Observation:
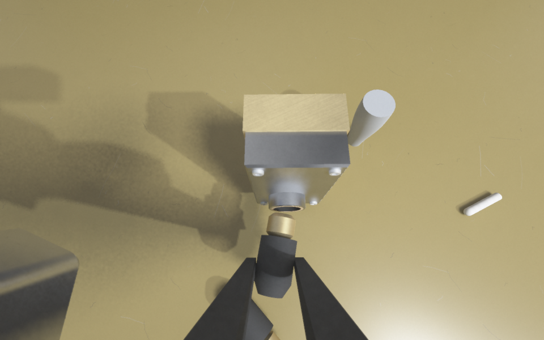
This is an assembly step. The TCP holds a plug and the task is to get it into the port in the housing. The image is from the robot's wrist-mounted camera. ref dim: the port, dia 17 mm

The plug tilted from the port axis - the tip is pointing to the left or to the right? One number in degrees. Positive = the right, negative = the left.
10.1
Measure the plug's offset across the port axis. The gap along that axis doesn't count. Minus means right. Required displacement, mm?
-3 mm
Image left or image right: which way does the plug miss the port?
Image left
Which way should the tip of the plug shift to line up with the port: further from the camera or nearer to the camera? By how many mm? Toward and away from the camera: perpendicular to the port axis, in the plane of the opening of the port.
Hard to tell from this view: probably between 11 mm nearer and 4 mm further. A closer look or another angle would help.
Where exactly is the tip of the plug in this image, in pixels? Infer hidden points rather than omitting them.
(282, 214)
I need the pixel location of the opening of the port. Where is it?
(287, 209)
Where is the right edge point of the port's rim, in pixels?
(300, 208)
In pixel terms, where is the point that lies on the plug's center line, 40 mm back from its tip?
(271, 285)
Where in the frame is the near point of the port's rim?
(287, 206)
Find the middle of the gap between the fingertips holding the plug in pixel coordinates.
(275, 261)
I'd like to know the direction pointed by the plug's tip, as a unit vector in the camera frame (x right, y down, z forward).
[0.17, -0.93, 0.32]
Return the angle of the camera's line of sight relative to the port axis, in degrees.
79.7°
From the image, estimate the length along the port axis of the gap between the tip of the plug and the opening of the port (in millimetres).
4 mm
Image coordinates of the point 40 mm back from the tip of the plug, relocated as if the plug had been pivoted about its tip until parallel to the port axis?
(284, 287)
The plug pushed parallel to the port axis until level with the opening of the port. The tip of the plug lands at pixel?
(282, 208)
